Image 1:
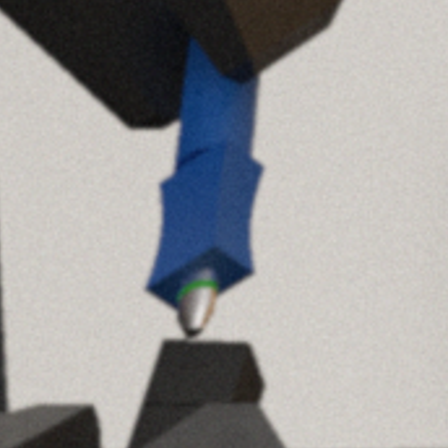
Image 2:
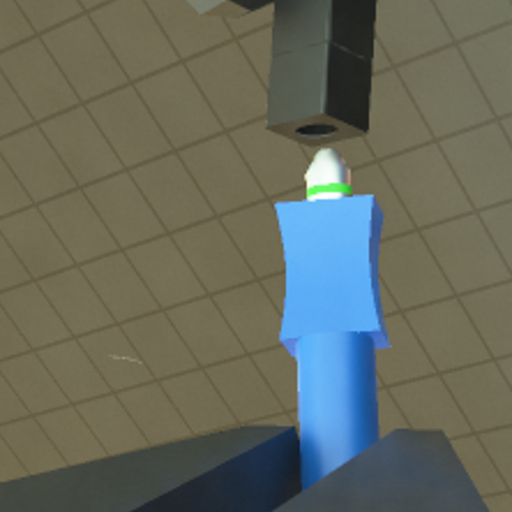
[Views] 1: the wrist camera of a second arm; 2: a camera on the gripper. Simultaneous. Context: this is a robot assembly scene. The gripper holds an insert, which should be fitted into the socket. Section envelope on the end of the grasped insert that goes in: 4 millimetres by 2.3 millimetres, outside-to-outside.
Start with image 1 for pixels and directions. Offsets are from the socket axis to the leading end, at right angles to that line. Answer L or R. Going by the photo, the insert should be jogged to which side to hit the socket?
R

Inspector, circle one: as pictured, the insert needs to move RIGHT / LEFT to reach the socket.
Right

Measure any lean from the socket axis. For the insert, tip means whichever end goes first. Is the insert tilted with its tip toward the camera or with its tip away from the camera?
It's tilted 3° with its tip toward the camera.

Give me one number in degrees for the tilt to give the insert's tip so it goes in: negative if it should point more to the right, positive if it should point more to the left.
+9°
